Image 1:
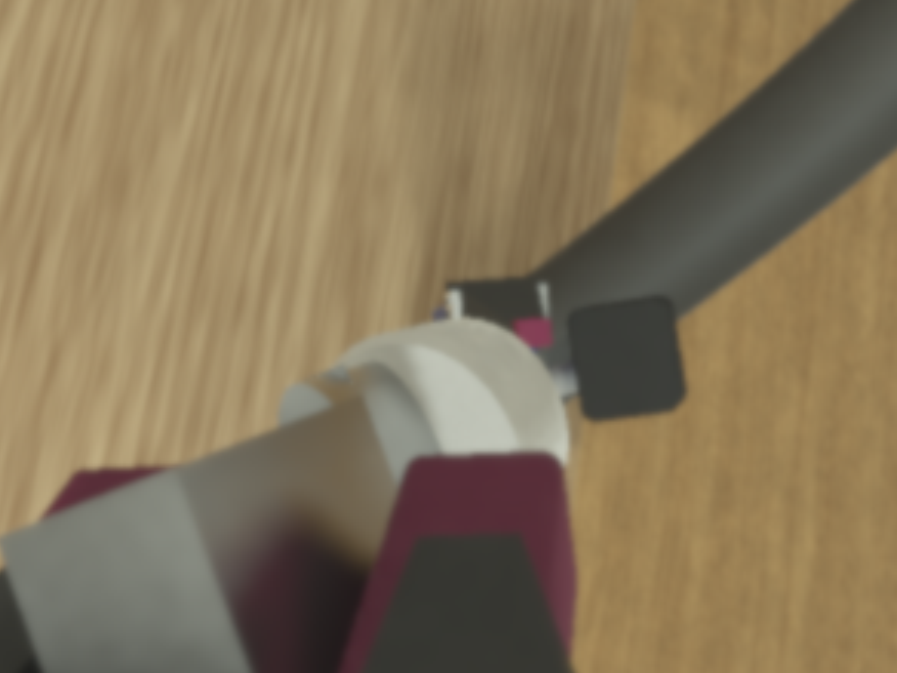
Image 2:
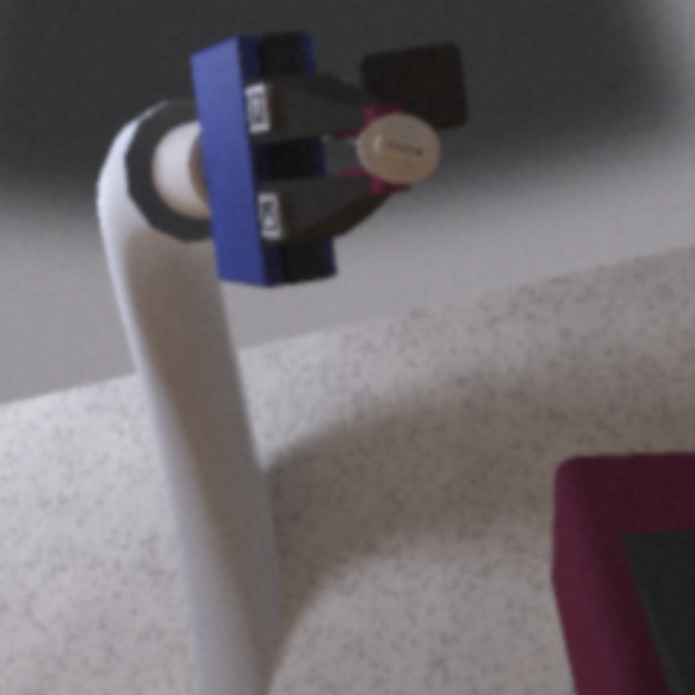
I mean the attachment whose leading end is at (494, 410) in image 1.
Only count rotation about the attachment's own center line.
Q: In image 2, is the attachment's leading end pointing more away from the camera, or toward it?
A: Toward

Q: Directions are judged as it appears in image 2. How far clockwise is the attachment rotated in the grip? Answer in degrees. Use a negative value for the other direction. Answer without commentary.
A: 18

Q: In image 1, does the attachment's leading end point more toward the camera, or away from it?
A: Away

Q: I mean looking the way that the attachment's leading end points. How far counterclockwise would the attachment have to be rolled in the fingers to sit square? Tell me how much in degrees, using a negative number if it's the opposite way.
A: -18

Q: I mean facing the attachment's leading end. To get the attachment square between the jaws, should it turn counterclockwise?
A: Yes
